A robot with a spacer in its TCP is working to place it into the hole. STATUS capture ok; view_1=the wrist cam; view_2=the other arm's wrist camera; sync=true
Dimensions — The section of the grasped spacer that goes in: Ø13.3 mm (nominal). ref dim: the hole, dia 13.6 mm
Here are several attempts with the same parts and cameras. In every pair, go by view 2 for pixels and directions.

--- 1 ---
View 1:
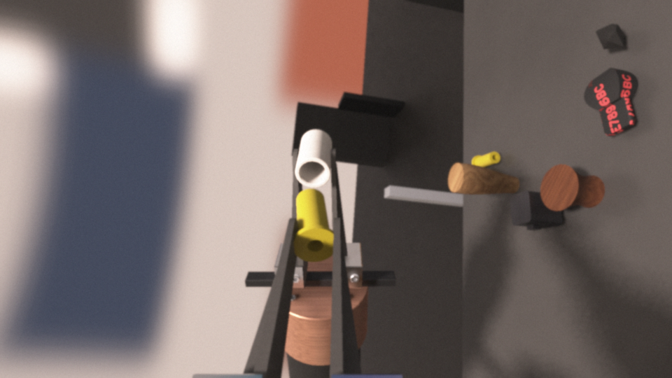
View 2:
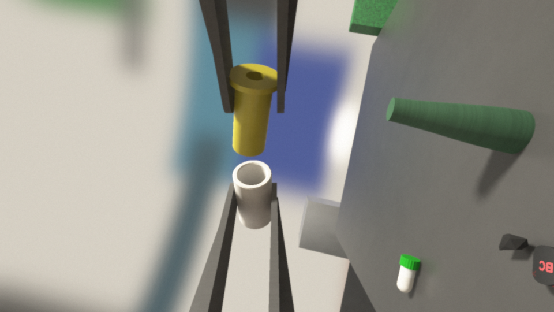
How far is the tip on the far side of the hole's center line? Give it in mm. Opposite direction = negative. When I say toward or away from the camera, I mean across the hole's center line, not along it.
-2.6
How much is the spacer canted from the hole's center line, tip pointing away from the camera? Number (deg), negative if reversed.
0
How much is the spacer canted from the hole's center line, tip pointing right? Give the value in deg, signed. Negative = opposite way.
-8
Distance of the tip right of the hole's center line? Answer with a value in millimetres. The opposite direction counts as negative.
-0.4
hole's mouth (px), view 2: (252, 173)
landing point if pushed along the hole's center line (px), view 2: (251, 177)
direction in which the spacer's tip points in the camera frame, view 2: [-0.13, 0.73, 0.67]

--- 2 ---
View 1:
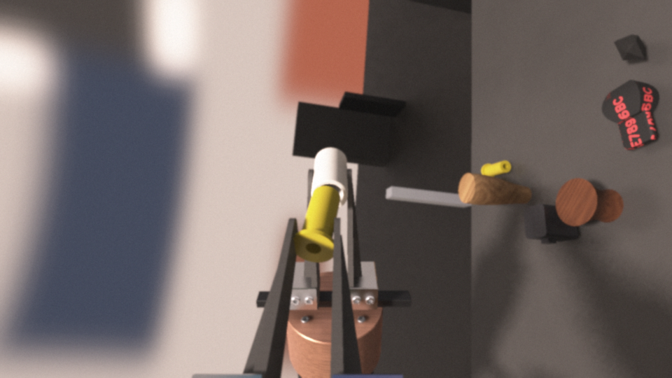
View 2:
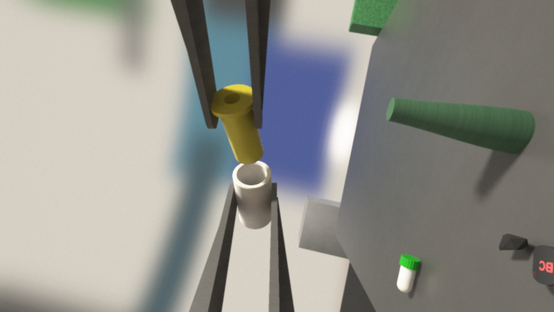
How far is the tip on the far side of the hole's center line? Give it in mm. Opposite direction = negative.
5.4
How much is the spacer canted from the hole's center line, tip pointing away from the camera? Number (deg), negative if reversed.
4
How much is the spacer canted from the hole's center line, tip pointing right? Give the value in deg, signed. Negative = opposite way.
8
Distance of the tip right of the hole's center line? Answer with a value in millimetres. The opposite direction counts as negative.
-0.4
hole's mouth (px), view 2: (252, 173)
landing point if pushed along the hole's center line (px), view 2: (250, 165)
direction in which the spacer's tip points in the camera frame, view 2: [0.14, 0.65, 0.75]
